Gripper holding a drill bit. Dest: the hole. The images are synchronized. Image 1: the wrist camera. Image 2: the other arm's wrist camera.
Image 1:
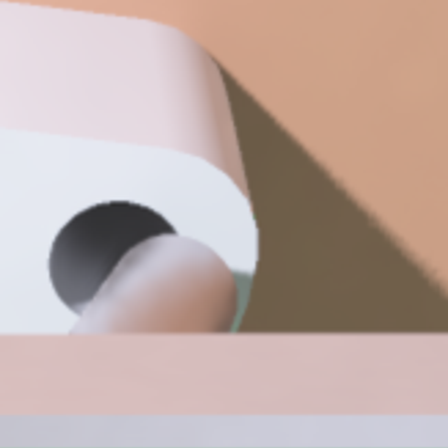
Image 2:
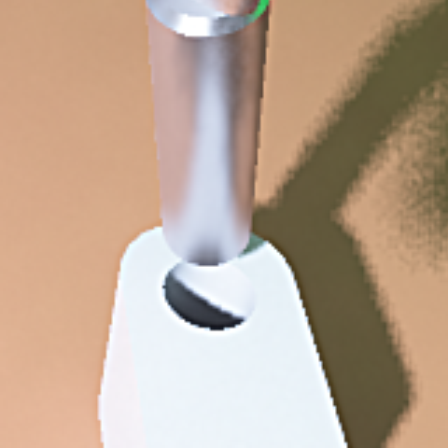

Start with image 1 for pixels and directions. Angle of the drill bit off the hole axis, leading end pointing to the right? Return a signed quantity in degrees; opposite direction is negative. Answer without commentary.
9
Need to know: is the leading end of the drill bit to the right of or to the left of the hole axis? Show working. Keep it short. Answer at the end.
Leading end at [174, 296], hole at [116, 263]
Gap along the axis ≈ 7.5 mm
Pushed straight in, it lands at [169, 263]
Its miss has a component of 52.2 px to the right
Scale that way ≈ 10.39 px/mm
Offset = 52.2 / 10.39 = 5.0 mm
Answer: right
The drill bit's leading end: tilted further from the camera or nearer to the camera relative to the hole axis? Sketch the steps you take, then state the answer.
Leading end at [174, 296]
10 mm back along its center line: [160, 319]
If it were straight, that would be at [181, 343]
The difference has a component of 24.6 px nearer to the camera
At about 9.87 px/mm, that's 24.6 / 9.87 = 2.5 mm
Its rear end leans asin(2.5 / 10) = 14° that way, so its leading end points further from the camera
Answer: further
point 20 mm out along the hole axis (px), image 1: [127, 356]
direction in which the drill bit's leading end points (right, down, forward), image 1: [0.19, -0.28, 0.94]
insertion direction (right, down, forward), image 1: [0.00, -0.49, 0.87]
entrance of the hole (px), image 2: [209, 292]
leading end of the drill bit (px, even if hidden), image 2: [206, 231]
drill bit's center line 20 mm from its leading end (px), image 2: [206, 155]
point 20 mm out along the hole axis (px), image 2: [235, 195]
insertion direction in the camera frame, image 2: [-0.02, 0.71, 0.70]
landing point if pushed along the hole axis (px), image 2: [198, 265]
